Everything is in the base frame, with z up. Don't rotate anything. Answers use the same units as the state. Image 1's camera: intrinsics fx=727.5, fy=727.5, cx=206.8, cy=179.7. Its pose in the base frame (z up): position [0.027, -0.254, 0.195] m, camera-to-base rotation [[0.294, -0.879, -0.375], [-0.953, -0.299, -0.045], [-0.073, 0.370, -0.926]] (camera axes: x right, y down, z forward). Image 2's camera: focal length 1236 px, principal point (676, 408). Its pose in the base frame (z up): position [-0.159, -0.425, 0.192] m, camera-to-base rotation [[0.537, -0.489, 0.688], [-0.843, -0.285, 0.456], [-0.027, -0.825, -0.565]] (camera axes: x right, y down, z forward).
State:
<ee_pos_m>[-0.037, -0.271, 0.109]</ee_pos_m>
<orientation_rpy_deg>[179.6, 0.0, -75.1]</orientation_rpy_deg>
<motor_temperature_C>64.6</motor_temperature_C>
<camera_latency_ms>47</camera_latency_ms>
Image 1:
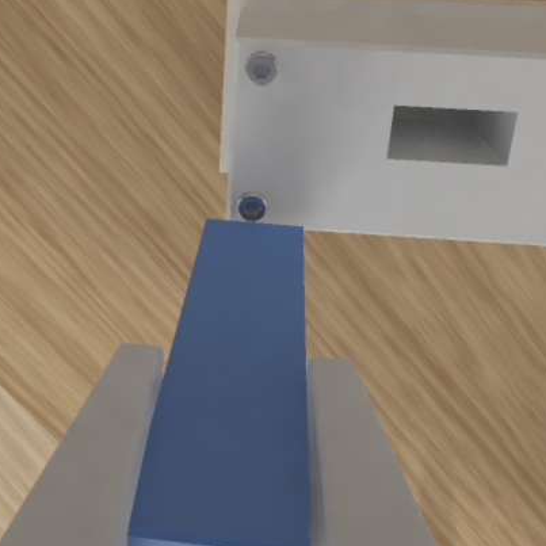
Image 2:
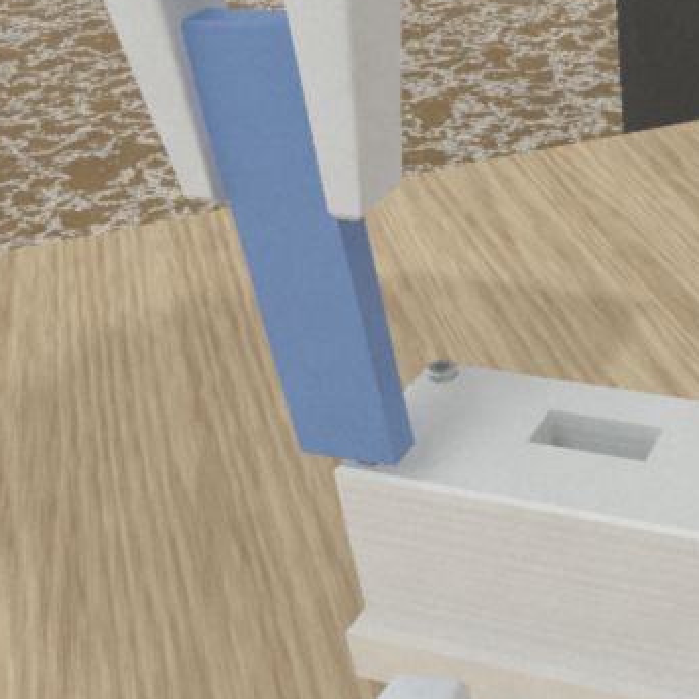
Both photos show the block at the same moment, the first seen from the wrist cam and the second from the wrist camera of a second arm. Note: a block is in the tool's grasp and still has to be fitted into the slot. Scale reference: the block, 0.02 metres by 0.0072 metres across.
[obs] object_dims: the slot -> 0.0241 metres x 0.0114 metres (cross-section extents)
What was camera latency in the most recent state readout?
47 ms
